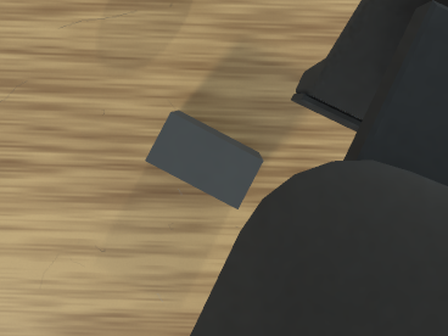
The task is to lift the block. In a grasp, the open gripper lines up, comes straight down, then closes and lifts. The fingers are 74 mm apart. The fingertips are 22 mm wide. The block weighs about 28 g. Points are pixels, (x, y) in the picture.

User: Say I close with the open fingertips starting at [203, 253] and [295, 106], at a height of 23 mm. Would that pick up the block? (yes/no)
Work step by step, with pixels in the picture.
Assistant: Way in: clear.
The fingers overlap it by 10 mm from their tips.
Width at the pads: 22 mm
Once gripped, the pads press on it head-on.
Weight: about 28 g
Center of mass: [206, 156], 17 mm horizontally from the middle of where it's gripped
The pads can hold that.
Answer: yes
